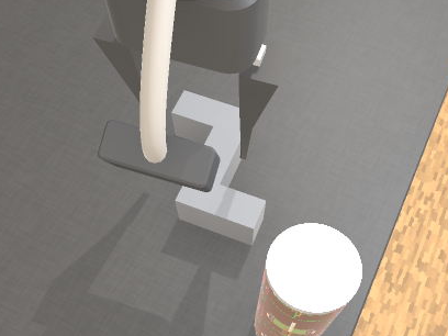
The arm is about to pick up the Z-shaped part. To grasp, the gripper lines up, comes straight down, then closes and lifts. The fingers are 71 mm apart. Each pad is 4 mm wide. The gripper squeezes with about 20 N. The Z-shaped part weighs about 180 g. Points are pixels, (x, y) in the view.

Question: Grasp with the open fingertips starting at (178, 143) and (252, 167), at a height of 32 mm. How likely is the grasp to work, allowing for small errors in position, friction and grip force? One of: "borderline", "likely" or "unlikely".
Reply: borderline
